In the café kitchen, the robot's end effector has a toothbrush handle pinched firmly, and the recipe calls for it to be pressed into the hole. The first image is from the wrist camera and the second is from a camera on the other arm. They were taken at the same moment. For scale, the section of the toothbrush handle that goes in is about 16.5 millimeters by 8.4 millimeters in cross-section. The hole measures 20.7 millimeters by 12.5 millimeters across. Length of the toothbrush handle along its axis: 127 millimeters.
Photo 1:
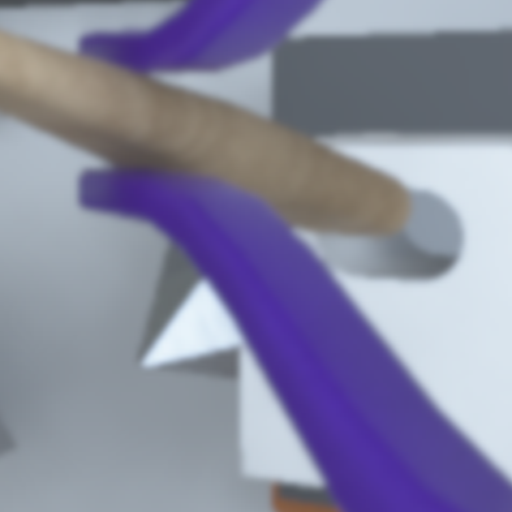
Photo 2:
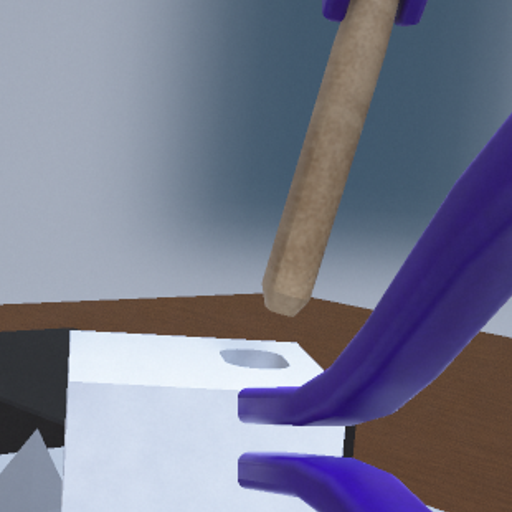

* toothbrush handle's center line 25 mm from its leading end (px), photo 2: [317, 183]

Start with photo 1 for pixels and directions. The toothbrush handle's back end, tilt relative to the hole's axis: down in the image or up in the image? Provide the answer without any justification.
up

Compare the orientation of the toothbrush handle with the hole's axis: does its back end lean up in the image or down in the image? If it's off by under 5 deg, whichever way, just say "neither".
up
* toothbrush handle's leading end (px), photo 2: [279, 311]
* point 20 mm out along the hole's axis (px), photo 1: [331, 246]
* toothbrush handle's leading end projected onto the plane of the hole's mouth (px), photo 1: [385, 203]
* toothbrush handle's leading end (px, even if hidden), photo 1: [360, 208]
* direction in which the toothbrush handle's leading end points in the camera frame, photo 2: [-0.27, 0.94, 0.19]

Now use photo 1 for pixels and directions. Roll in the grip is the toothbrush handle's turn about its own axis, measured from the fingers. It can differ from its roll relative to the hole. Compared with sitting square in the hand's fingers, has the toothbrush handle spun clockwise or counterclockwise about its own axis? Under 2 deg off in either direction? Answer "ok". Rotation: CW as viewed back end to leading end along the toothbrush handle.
ok
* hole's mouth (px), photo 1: [387, 233]
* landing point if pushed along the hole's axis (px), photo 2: [275, 359]
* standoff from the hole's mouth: 9.4 mm
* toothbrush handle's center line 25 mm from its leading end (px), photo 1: [282, 177]

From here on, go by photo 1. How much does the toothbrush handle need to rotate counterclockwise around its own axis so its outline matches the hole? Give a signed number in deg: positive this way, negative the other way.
1
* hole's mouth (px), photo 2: [254, 358]

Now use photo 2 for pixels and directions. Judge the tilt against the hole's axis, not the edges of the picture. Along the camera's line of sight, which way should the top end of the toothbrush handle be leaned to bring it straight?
Toward the camera

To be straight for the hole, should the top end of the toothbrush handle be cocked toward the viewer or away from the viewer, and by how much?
Toward the viewer, 2°
